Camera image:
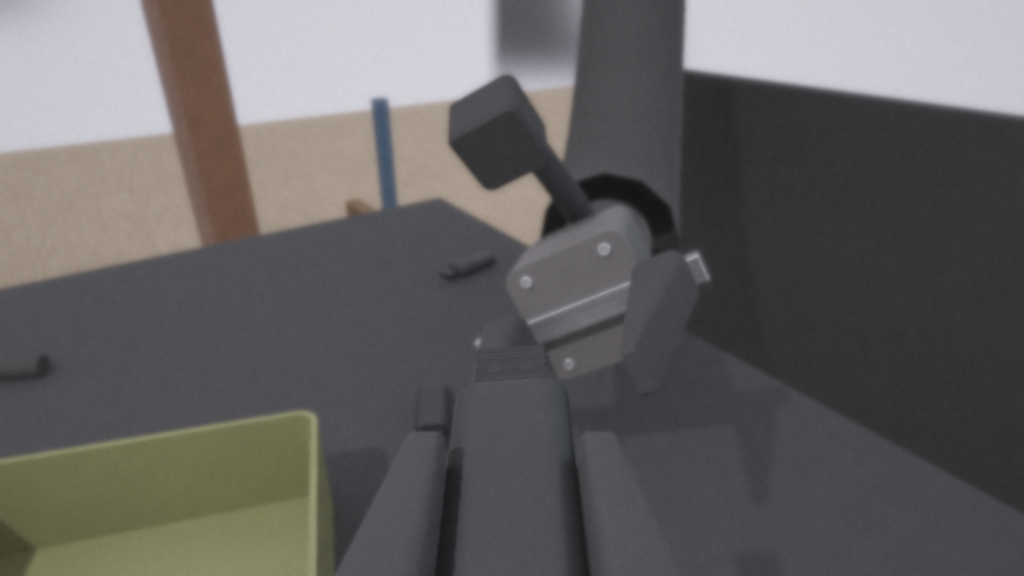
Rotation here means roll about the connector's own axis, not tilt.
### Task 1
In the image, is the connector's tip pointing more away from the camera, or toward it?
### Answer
Away
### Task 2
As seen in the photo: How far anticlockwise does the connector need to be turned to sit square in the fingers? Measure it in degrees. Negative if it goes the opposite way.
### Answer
-6
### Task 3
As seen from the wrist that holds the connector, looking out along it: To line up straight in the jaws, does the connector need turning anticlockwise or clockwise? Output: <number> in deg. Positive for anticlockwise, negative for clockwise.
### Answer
-6
